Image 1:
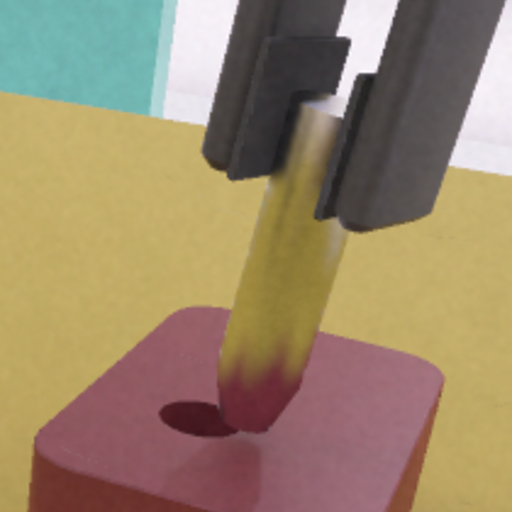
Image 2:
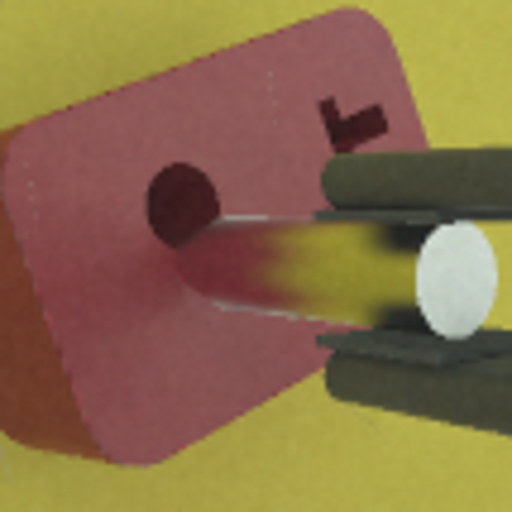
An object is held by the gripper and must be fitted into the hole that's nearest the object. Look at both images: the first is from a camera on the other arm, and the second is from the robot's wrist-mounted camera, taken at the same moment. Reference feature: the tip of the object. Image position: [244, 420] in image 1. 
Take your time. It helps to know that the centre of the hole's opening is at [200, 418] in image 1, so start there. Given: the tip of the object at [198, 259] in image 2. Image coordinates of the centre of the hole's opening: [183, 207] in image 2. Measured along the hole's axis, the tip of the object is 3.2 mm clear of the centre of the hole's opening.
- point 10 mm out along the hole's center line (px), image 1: [209, 364]
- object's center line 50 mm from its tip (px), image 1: [333, 124]
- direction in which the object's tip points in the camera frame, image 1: [-0.23, 0.83, 0.50]
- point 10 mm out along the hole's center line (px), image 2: [218, 201]
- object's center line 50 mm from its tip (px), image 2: [440, 278]
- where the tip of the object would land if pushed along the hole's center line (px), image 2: [186, 260]
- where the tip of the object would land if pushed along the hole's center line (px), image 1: [241, 437]

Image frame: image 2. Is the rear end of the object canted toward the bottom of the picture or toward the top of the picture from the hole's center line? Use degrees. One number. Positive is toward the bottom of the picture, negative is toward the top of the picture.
5.8

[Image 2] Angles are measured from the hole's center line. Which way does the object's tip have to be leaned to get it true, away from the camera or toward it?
Away

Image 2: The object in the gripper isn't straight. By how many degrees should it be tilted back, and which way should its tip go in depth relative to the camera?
1.7°, tip away from the camera

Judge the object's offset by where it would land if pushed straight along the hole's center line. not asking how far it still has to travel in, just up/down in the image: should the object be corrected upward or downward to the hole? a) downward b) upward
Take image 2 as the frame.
b

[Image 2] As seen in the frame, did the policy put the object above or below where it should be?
Below

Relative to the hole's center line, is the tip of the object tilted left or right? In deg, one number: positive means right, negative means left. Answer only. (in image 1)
-5.9

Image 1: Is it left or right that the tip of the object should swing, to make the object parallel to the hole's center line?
right
